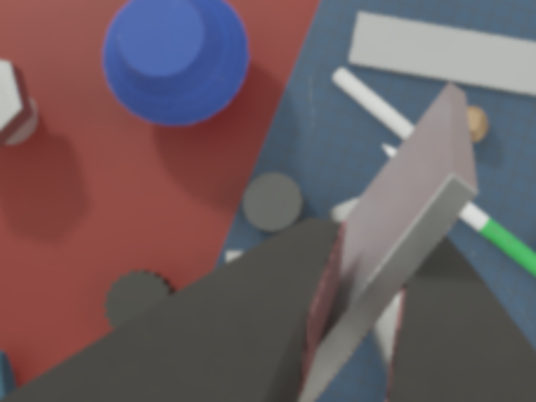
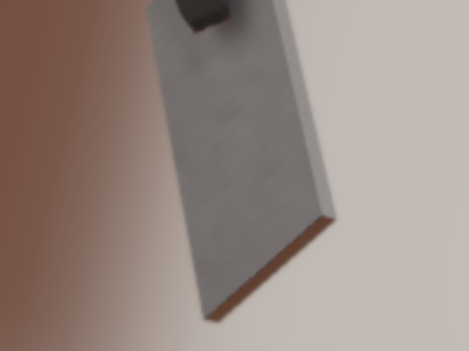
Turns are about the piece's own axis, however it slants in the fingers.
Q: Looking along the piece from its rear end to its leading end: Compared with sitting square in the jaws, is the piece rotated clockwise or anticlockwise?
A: clockwise
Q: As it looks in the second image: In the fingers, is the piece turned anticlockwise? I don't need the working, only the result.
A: yes
